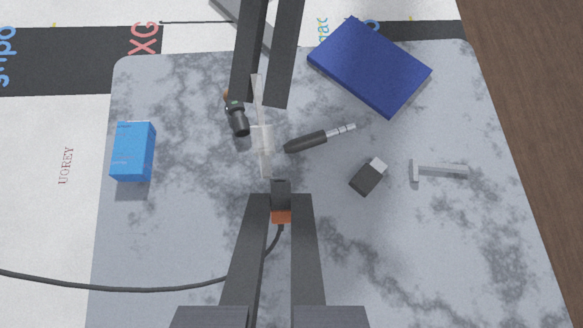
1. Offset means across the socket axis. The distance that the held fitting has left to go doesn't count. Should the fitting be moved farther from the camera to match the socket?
No
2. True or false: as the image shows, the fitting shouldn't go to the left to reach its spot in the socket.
True
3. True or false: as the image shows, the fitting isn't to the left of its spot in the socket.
False
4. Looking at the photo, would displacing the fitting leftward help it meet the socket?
No
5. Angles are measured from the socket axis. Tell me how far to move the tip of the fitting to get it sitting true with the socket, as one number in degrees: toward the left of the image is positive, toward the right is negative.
3°
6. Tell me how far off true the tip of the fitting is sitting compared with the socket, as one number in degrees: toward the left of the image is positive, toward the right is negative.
-3°
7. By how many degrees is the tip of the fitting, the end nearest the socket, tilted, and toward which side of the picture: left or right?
3° to the right
